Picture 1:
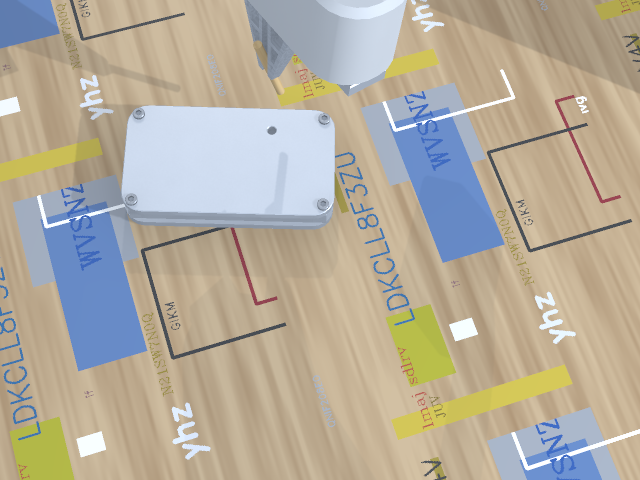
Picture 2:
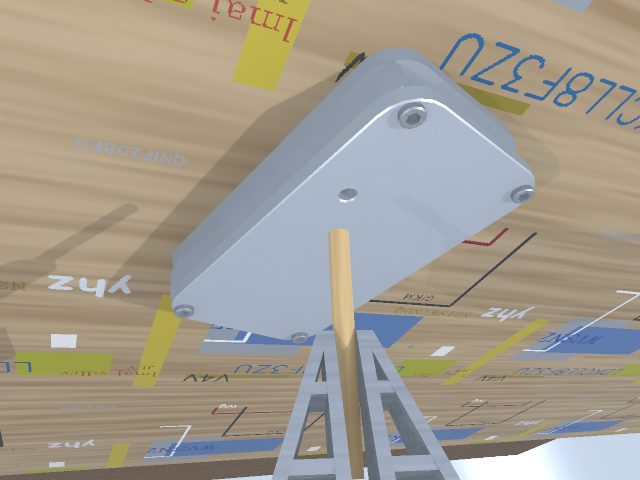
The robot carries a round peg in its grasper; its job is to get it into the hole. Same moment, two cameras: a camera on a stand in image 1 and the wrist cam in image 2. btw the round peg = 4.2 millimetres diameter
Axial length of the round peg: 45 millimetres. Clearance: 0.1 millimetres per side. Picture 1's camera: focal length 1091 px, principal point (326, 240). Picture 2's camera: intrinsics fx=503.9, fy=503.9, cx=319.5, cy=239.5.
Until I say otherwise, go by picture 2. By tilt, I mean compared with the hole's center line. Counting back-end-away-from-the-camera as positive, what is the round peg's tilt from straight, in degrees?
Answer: 10 degrees

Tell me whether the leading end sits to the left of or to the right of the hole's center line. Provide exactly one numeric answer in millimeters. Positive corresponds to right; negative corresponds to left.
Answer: -4

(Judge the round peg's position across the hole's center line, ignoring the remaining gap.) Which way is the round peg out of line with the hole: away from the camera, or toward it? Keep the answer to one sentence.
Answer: It is out of line toward the camera.

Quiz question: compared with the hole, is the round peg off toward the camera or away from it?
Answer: Toward it

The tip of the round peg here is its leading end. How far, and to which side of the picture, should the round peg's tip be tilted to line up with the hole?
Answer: 9° to the left

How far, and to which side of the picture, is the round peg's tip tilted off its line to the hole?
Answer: 9° to the right
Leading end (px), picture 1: (280, 91)
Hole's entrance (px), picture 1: (271, 130)
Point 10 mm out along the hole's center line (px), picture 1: (271, 120)
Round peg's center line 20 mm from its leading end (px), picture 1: (270, 71)
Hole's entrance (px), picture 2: (347, 195)
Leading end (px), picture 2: (338, 233)
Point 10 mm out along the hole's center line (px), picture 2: (355, 227)
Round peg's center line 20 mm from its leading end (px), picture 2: (343, 329)
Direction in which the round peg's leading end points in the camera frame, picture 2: [-0.03, -0.91, 0.41]
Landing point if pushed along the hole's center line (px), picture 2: (323, 167)
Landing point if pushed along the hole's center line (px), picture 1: (280, 109)

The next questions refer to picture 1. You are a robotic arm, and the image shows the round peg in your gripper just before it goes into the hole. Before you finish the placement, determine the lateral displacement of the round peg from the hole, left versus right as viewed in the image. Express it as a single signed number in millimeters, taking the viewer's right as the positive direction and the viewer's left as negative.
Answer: +5 mm

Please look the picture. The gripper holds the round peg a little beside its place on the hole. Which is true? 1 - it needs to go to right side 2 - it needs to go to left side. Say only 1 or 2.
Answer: 2

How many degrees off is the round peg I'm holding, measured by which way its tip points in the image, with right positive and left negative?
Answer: 13°

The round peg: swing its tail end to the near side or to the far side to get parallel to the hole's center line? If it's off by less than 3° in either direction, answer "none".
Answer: none

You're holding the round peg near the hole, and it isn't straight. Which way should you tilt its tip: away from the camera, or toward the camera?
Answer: toward
